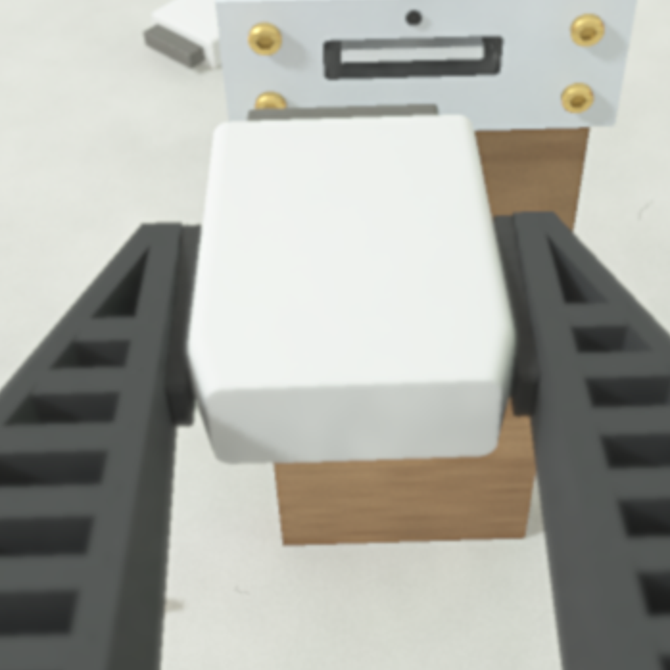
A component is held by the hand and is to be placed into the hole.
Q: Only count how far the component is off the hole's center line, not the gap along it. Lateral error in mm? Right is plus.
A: -8.6 mm

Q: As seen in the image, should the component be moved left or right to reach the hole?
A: Right

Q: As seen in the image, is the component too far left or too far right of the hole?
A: Too far left

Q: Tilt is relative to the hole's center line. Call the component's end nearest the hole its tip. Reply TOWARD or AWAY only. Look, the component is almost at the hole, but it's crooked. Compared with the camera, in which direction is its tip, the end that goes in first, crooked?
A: AWAY
